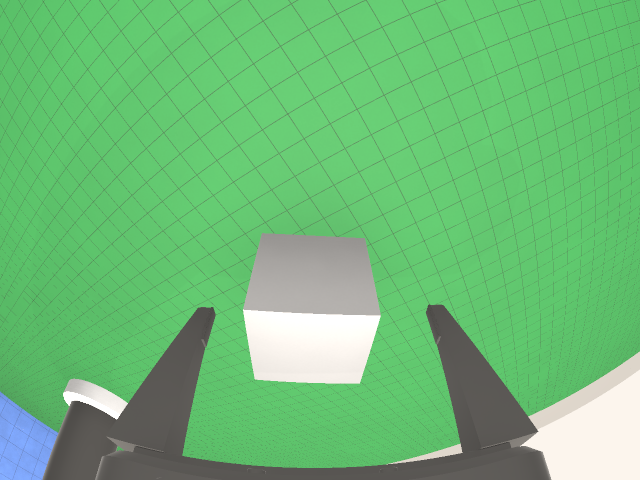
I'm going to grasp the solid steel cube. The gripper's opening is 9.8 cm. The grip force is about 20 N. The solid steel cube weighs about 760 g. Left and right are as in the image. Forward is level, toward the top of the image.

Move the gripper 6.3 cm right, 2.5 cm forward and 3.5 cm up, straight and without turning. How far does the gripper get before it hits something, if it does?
About 2.7 cm
